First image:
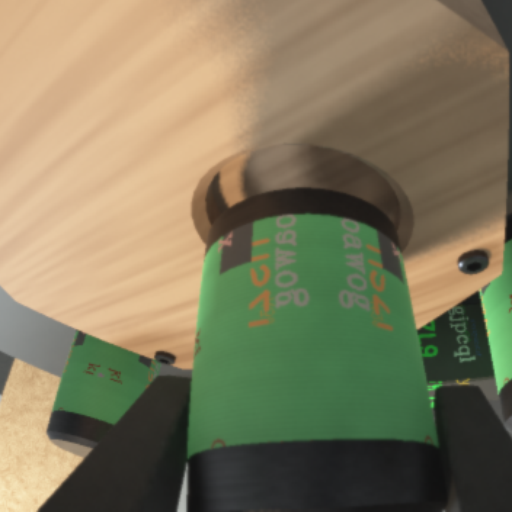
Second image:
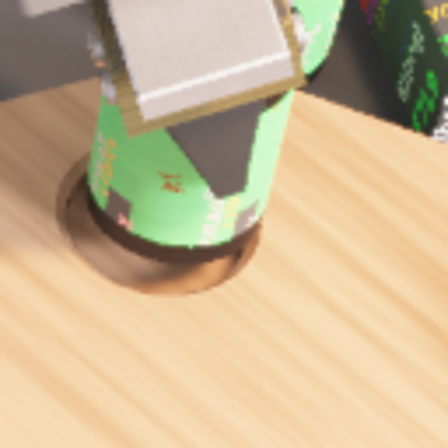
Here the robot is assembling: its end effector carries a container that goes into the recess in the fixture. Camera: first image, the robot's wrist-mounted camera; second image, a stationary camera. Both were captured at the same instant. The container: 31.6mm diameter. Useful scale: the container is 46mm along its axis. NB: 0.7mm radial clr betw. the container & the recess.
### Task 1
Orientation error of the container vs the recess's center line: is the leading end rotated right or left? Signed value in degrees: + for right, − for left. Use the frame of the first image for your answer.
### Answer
-5
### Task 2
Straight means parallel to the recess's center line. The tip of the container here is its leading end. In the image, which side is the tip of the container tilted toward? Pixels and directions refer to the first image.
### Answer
Left
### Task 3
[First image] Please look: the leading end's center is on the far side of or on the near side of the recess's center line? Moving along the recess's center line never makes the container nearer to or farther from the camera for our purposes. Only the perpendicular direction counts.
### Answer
far side
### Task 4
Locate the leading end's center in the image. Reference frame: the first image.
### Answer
(302, 243)
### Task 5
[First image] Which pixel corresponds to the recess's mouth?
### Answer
(301, 228)
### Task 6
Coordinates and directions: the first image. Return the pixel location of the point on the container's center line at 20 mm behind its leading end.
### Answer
(307, 353)
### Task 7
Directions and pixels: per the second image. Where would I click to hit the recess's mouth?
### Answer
(158, 214)
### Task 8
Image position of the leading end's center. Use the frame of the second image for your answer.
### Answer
(172, 208)
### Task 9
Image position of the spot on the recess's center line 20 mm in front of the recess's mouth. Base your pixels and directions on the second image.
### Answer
(175, 142)
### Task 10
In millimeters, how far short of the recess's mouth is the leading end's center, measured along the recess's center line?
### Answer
1 mm
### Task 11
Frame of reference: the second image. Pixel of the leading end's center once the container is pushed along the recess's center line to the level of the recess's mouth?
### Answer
(171, 212)
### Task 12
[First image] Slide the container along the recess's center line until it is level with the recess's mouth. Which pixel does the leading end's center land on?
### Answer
(303, 237)
